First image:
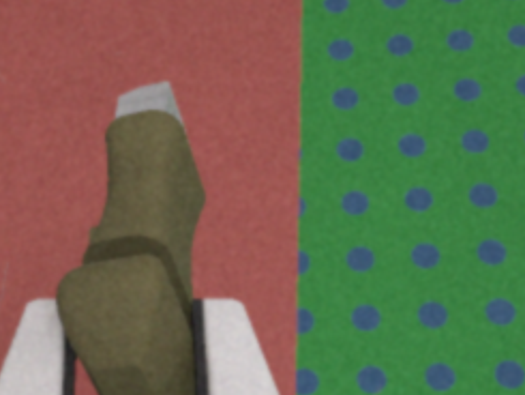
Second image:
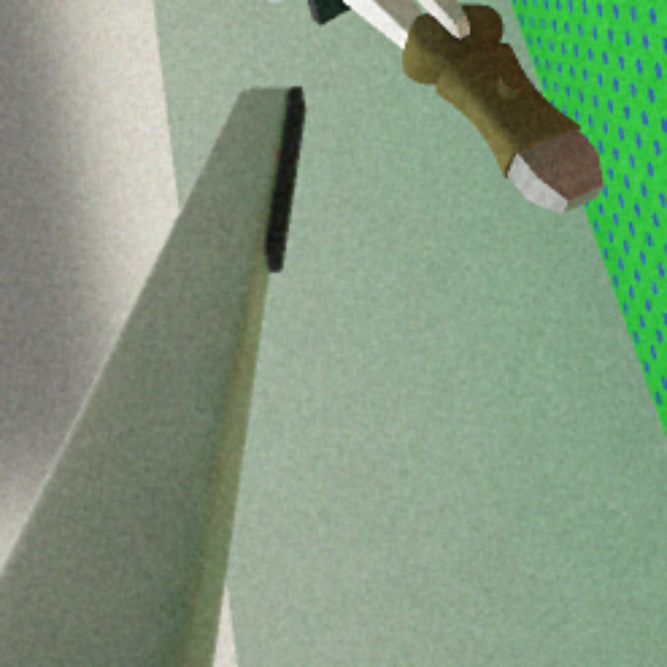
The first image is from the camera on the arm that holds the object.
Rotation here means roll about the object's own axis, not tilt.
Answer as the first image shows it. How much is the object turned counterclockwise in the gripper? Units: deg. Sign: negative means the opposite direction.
+18
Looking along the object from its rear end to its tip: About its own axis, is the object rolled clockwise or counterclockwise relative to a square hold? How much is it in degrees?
18 degrees counterclockwise
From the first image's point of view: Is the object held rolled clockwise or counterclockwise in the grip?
counterclockwise
